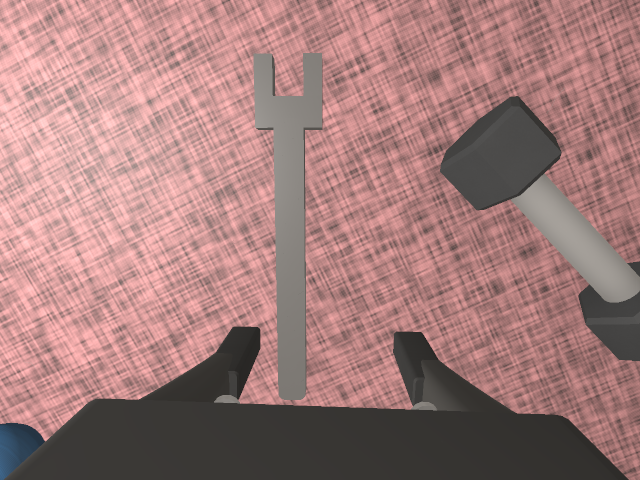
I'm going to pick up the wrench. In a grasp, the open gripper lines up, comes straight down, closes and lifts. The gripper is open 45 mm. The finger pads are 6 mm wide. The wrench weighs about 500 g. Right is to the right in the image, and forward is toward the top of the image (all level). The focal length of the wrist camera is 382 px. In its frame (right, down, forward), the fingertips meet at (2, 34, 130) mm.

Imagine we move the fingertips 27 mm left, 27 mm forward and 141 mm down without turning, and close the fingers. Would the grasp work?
Yes

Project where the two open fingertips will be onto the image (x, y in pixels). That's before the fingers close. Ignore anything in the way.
(258, 218) and (322, 220)

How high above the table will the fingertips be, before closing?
7 mm
